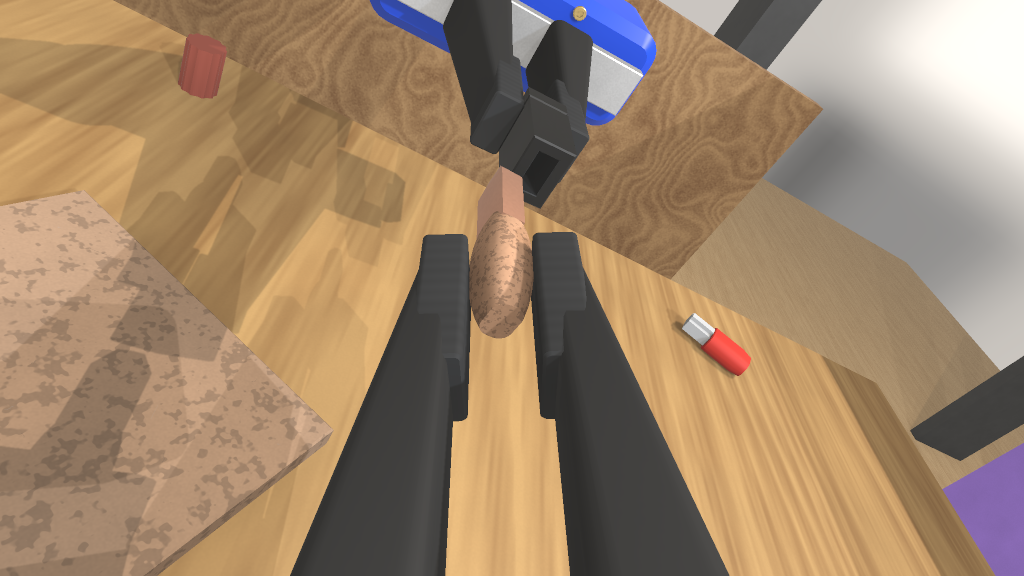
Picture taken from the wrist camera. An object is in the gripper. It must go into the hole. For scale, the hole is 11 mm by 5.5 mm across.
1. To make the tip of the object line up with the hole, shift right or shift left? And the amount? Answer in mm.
Right, 9.1 mm

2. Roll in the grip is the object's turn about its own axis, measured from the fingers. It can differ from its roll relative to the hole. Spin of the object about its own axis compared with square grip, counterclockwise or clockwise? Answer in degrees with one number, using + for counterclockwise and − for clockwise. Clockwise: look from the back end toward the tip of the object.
-32

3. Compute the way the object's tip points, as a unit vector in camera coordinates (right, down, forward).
[-0.02, -0.68, 0.74]

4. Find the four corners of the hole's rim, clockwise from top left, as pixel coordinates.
(539, 151), (559, 161), (536, 196), (516, 187)

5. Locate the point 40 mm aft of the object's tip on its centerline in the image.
(501, 292)

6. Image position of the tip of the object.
(499, 176)

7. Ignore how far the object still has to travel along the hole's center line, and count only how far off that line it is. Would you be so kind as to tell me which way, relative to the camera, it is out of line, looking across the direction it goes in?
Toward the camera

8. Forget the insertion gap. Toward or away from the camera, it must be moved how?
Away from the camera

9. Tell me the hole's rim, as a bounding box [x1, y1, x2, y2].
[516, 151, 559, 196]

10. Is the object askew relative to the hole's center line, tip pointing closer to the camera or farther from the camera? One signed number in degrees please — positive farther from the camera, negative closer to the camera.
-1

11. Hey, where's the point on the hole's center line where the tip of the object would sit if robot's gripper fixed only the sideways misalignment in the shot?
(538, 181)

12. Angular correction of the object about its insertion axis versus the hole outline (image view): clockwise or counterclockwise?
counterclockwise

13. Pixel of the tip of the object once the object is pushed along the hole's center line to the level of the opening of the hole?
(499, 169)

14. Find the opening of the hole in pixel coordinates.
(537, 174)

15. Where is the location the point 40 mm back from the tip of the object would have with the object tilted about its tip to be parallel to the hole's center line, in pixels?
(502, 290)
